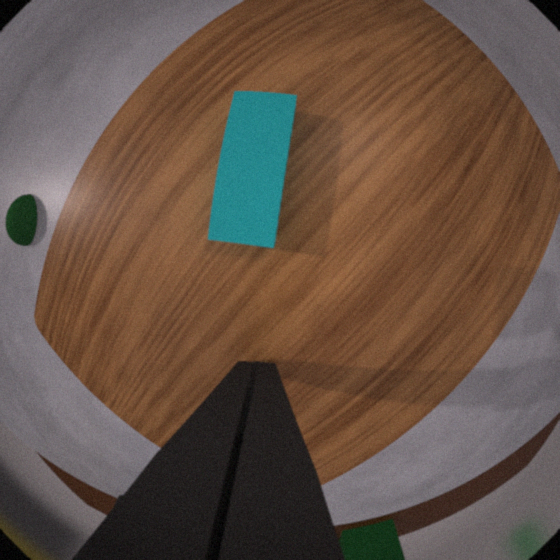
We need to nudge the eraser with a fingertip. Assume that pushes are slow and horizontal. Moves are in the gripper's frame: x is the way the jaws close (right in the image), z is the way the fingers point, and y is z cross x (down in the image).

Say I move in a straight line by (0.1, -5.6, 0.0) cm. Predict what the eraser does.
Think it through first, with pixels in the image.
The push goes from (257, 366) to (258, 236).
In the image, it goes mostly up.
The center of mass is at (254, 165).
The push's line passes through the center of mass.
Pushing up, through the center of mass, slides it with almost no turn.
Answer: It slides along with almost no turn.
